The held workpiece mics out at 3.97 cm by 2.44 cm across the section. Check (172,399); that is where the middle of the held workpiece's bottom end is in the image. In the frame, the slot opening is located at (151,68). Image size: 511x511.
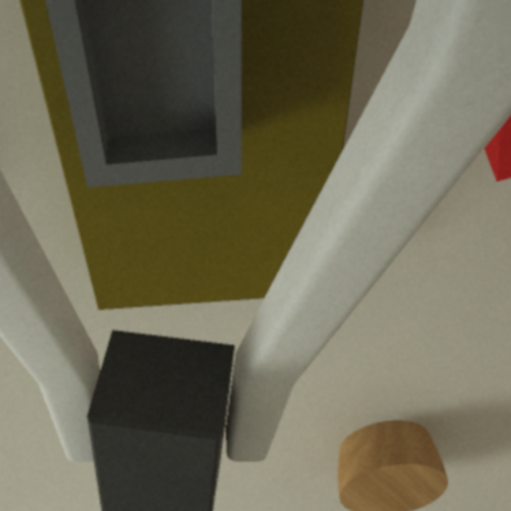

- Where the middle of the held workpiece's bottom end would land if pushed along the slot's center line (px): (171,233)

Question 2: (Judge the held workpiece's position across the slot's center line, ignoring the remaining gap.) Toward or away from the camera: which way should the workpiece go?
Toward the camera

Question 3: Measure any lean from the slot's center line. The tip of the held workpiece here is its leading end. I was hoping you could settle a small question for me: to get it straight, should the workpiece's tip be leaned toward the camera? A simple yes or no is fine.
Yes

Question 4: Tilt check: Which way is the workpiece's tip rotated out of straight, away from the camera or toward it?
The tip is rotated 3° away from the camera.
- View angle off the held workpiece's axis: 51 degrees
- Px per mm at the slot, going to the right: 4.8
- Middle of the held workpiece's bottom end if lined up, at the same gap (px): (147,248)

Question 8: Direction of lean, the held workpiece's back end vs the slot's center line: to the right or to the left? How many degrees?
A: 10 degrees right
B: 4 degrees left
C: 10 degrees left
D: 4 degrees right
C

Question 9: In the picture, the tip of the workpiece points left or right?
right
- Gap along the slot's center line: 54 mm
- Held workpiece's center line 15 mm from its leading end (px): (161,454)

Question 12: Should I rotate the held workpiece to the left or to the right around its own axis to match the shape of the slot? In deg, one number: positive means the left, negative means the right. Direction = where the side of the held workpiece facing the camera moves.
6

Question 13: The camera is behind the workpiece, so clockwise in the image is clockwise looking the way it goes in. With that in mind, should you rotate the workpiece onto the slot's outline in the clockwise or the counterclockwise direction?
Rotate it in the counterclockwise direction.

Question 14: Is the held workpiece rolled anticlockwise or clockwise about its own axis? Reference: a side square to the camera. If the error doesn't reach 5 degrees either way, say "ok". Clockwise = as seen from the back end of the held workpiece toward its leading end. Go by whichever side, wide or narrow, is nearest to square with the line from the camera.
Anticlockwise
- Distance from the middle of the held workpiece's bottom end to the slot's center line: 42 mm
